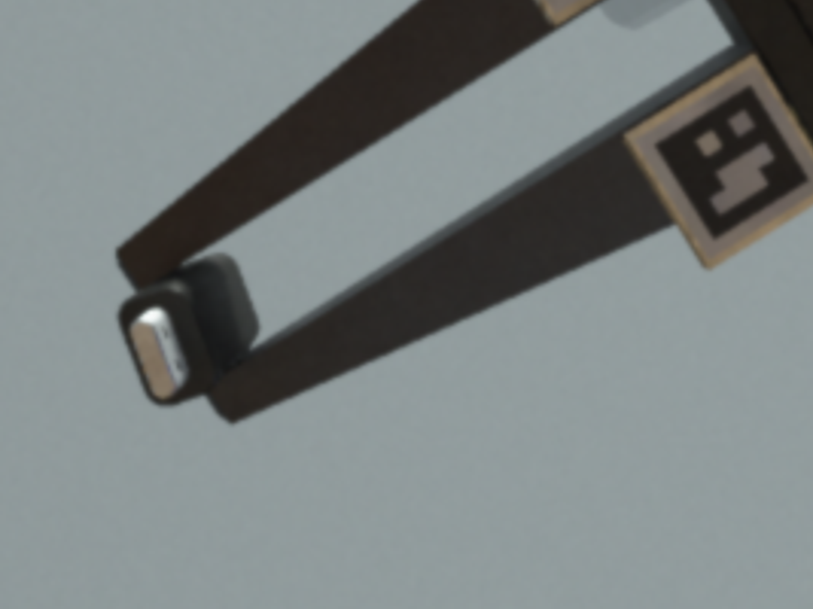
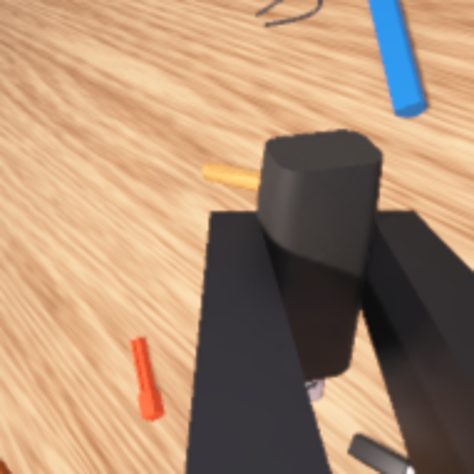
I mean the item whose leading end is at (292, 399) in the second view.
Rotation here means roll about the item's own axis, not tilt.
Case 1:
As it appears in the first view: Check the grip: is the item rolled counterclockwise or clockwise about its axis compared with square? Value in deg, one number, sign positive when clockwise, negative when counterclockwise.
12.7
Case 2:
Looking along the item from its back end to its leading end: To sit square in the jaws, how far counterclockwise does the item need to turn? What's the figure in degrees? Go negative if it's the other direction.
-12.7
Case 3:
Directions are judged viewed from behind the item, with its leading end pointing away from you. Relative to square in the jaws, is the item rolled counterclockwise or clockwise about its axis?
counterclockwise
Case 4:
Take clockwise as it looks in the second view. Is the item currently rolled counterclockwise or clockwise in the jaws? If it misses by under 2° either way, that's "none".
counterclockwise
